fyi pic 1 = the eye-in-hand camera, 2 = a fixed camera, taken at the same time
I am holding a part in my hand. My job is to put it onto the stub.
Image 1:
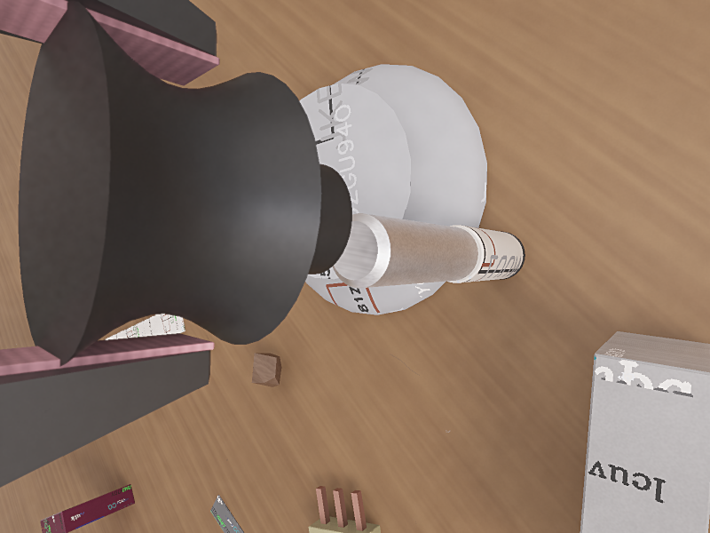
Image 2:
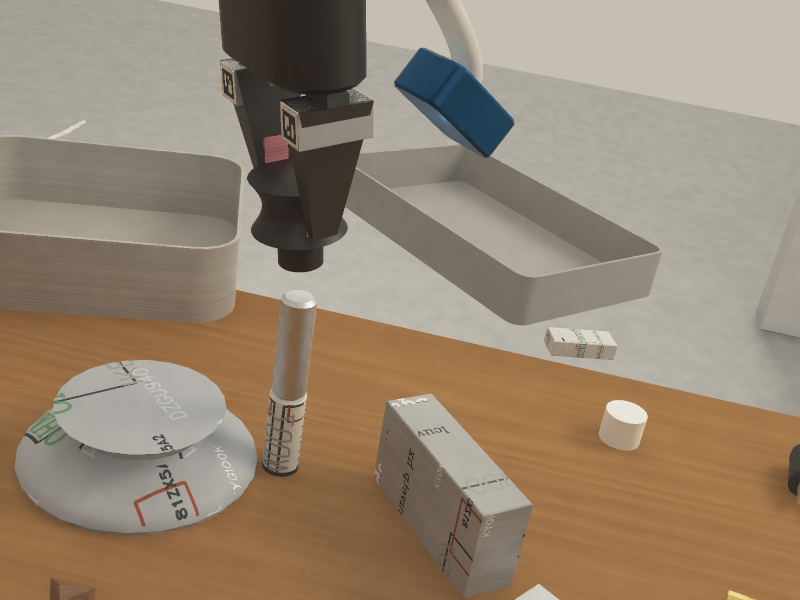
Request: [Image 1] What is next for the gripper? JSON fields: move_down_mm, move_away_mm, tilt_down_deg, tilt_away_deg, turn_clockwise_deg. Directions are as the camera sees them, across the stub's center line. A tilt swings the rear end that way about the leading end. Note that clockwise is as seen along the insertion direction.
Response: {"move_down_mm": 6.1, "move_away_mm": 1.4, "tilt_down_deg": 1, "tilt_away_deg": -8, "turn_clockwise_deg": 0}
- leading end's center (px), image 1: (314, 219)
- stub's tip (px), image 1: (353, 250)
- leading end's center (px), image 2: (300, 261)
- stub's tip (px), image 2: (299, 296)
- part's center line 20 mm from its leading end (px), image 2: (299, 225)
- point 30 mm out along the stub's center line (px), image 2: (305, 241)
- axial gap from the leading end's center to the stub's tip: 15.8 mm
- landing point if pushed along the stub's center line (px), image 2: (297, 290)
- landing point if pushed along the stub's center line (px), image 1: (360, 224)
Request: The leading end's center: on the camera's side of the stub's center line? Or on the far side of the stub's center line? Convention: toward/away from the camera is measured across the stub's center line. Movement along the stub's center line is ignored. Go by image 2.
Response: far side
